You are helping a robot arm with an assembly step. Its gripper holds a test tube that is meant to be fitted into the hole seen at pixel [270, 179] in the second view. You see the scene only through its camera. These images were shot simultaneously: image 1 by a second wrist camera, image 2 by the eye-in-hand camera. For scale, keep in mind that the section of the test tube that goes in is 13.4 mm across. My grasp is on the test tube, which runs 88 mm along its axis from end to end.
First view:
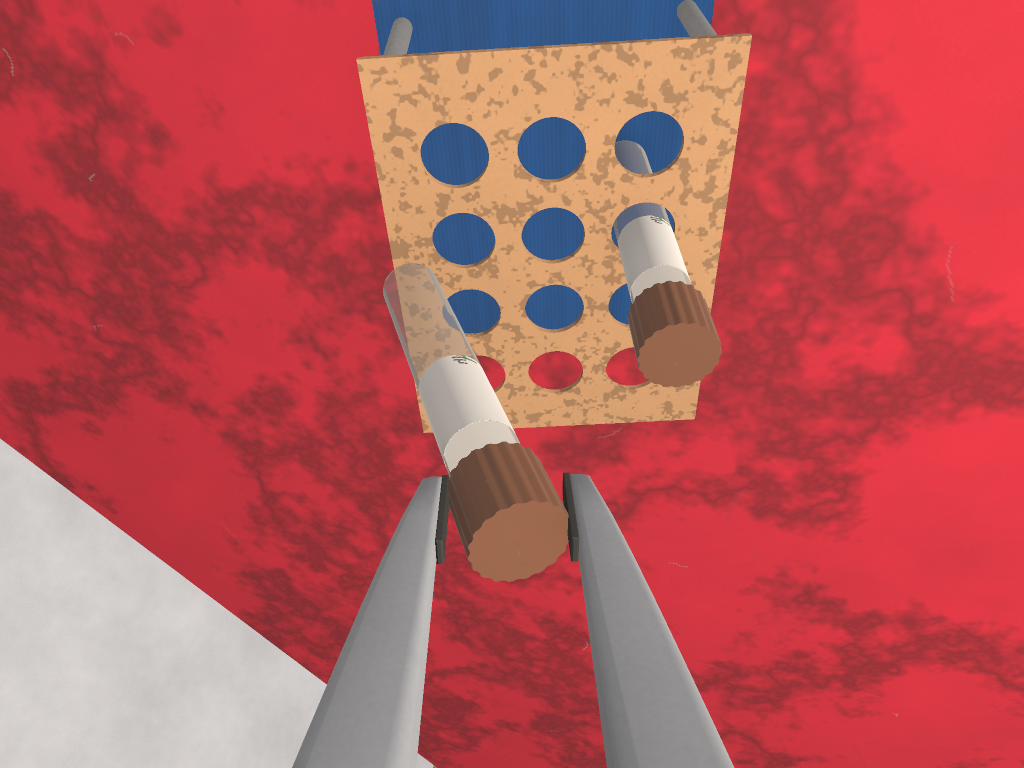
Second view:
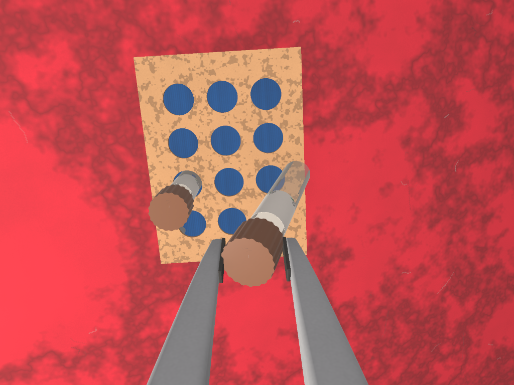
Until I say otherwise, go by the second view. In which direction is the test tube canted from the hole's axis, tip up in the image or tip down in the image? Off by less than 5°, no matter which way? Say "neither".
up
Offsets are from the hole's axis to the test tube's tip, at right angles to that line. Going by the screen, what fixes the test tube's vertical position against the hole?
Bring it lower
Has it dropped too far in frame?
No
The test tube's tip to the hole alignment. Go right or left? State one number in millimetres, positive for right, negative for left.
-12.8
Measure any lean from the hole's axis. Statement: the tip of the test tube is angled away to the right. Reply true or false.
true
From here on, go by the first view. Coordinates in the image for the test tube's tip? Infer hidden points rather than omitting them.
(410, 287)
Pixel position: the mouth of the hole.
(463, 241)
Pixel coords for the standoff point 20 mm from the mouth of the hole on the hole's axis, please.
(461, 286)
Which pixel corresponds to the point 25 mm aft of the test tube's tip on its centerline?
(432, 338)
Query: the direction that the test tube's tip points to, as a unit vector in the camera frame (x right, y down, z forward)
[-0.30, -0.54, 0.79]
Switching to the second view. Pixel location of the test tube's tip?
(297, 173)
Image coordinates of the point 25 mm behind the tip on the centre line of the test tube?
(287, 190)
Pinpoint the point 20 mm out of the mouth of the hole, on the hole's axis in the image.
(272, 188)
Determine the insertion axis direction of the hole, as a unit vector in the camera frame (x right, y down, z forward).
[-0.01, -0.25, 0.97]
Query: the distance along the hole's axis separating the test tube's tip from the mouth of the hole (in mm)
11.2
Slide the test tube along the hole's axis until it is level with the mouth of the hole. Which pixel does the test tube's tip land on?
(294, 168)
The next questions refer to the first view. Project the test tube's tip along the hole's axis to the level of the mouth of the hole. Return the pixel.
(413, 261)
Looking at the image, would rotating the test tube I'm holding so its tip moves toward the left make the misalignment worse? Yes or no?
Yes
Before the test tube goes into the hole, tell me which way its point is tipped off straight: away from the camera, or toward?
Away
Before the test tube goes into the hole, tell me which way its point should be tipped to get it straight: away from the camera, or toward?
Toward
